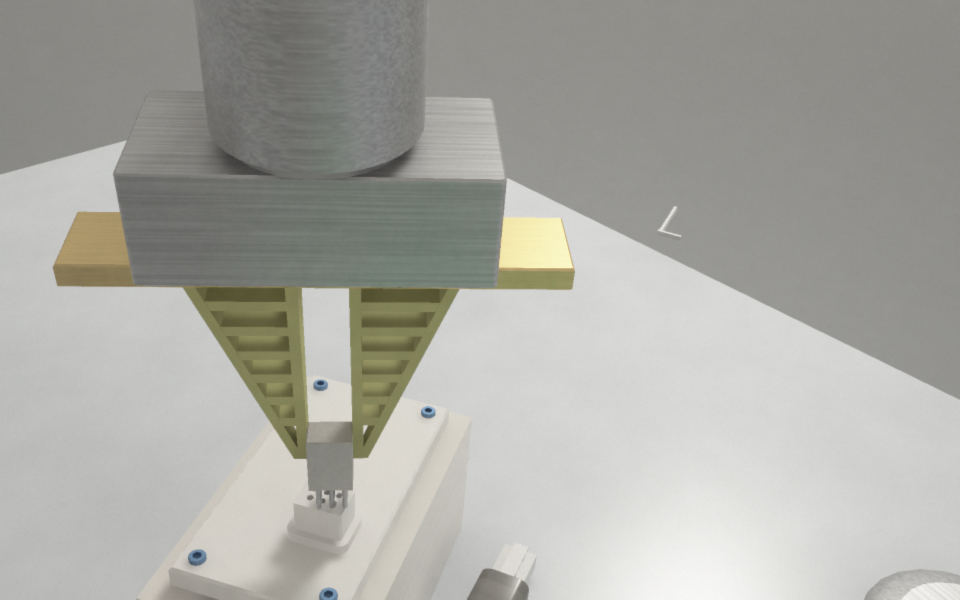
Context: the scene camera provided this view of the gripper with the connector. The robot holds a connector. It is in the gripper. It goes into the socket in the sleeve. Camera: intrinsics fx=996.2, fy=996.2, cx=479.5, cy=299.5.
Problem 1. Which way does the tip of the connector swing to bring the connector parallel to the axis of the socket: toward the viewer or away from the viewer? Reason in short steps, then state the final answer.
If it were straight, the connector would be seen about 45° from end-on
It's seen about 41° from end-on
Its upper end leans 45 - 41 = 4° toward the viewer, so its tip points away from the viewer
So: toward
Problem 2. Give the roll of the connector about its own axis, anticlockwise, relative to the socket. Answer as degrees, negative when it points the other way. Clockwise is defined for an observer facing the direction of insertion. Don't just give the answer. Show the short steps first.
Across its tip, its midline runs from (317, 501) to (347, 501)
Matched to the socket, that would run from (318, 497) to (346, 505)
So it's rolled about 21° anticlockwise
So: +21
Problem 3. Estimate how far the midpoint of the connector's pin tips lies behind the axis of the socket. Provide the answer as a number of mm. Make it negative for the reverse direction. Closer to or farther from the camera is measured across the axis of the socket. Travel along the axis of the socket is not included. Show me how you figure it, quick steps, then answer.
Tip at (332, 501), socket at (324, 496)
Gap along the axis ≈ 0.4 mm
Pushed straight in, it lands at (332, 502)
Its miss has a component of 6.4 px toward the viewer
Scale that way ≈ 2.63 px/mm
Offset = 6.4 / 2.63 = 2.4 mm
So: -2.4
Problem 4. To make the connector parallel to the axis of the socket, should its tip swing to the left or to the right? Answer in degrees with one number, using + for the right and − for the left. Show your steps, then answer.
Tip at (332, 501)
20 mm back along its center line: (330, 449)
If it were straight, that would be at (332, 445)
The difference has a component of 1.8 px to the left
At about 3.9 px/mm, that's 1.8 / 3.9 = 0.5 mm
Its upper end leans asin(0.5 / 20) = 1° that way, so its tip points to the right
So: -1
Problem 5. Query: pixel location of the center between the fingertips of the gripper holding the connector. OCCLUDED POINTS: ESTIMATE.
(331, 452)
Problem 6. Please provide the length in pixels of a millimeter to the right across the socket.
3.7
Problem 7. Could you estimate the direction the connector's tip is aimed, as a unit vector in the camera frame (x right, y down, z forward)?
[-0.06, 0.79, 0.61]
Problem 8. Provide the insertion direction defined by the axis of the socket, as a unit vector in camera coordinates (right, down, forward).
[-0.08, 0.83, 0.55]
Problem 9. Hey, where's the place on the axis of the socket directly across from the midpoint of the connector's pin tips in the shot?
(324, 495)
